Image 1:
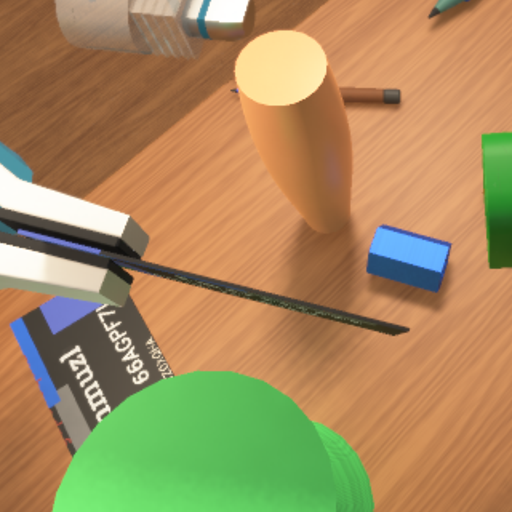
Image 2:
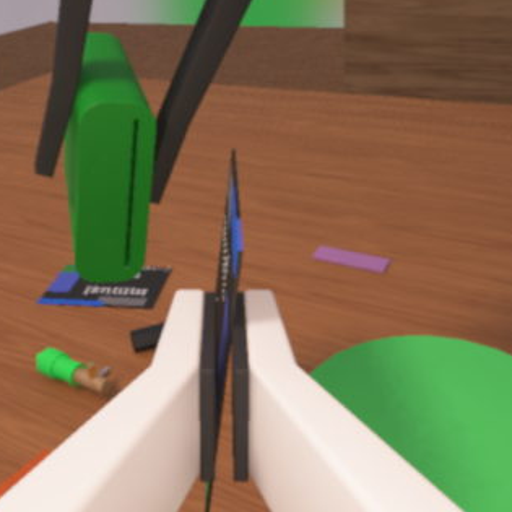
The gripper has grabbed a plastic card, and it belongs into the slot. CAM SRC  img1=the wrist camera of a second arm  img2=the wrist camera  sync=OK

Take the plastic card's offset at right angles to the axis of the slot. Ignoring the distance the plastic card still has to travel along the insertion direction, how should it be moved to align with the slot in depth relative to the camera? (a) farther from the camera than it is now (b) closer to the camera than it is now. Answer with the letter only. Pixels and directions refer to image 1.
a

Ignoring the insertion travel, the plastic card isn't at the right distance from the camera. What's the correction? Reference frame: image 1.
Move it farther from the camera.
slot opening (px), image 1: (487, 230)
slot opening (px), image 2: (131, 197)
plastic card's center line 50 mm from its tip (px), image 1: (209, 284)
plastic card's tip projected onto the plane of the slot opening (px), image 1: (493, 327)
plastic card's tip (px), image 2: (223, 234)
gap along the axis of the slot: 24 mm

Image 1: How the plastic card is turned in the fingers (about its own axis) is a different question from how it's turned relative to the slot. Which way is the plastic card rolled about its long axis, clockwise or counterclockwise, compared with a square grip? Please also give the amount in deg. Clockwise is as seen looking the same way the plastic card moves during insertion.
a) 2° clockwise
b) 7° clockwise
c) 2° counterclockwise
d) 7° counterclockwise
b
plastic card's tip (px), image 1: (401, 332)
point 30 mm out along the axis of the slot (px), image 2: (145, 247)

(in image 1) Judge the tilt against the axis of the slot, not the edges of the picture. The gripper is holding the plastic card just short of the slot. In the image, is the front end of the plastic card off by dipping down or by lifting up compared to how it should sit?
down

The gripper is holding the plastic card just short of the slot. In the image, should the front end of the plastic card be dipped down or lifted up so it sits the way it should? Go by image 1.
up

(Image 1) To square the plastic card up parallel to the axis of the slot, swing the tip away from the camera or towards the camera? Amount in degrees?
towards, 10°

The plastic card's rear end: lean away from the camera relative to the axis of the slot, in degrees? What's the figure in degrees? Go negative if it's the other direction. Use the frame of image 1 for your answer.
-10
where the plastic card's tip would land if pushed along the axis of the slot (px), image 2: (205, 197)
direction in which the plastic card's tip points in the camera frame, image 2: [0.00, -0.24, 0.97]
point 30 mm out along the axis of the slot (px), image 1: (374, 238)

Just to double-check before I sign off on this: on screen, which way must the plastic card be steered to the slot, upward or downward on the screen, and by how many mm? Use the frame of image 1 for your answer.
Upward, 25 mm

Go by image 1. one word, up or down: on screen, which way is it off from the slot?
down
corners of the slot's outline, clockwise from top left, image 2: (134, 123), (138, 123), (128, 264), (125, 264)

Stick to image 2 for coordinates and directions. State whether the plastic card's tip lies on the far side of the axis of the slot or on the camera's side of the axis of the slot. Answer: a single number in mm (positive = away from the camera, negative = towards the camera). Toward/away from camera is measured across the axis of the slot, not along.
10

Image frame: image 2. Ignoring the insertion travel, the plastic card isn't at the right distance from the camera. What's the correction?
Bring it closer to the camera.

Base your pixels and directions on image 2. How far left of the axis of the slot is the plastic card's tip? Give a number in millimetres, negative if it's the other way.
-23
